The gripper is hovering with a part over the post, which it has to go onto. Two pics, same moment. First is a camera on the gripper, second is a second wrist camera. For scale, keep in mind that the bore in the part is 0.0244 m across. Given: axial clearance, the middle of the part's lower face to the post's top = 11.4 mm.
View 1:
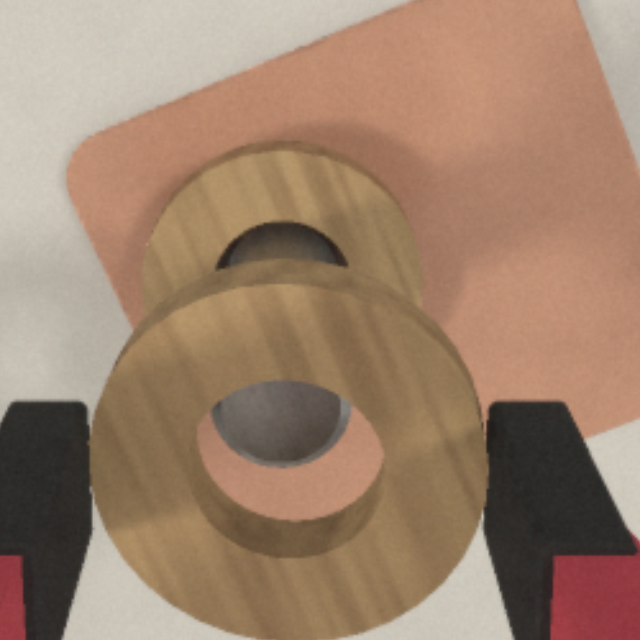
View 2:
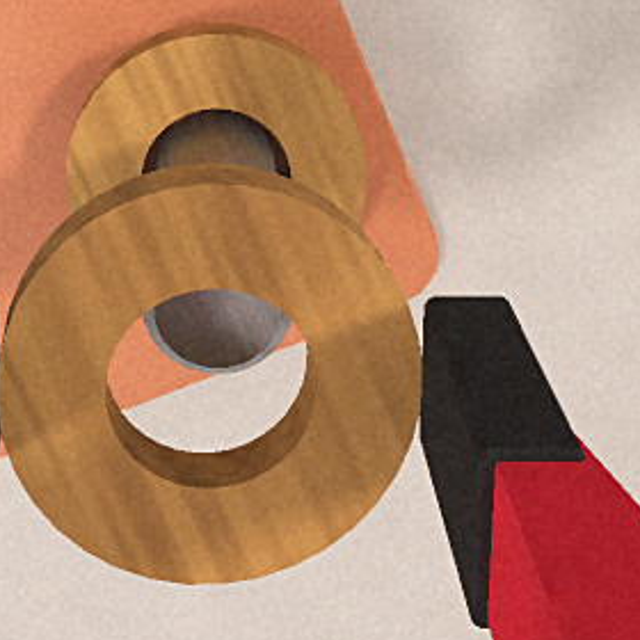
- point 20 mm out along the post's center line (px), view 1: [280, 476]
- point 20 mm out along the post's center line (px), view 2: [218, 383]
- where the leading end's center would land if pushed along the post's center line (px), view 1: [291, 399]
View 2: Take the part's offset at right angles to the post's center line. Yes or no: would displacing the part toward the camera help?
Yes
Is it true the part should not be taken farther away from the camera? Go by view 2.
Yes
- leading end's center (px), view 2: [206, 358]
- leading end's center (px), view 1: [291, 436]
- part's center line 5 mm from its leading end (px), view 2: [209, 376]
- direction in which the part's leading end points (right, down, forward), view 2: [-0.07, -0.18, 0.98]
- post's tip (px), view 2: [217, 309]
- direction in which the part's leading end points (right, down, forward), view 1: [0.07, -0.28, 0.96]
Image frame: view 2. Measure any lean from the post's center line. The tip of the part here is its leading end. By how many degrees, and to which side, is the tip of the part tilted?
4° to the left
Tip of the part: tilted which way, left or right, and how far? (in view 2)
4° to the left
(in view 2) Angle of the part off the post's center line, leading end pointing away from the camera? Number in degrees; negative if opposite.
+3
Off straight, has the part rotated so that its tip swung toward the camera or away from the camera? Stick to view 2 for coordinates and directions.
Away from the camera
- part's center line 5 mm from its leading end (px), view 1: [288, 456]
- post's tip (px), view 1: [280, 407]
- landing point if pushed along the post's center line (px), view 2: [206, 318]
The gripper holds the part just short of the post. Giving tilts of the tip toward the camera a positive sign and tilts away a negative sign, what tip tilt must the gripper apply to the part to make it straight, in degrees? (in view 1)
-3°
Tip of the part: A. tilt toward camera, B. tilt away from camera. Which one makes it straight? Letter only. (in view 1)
B
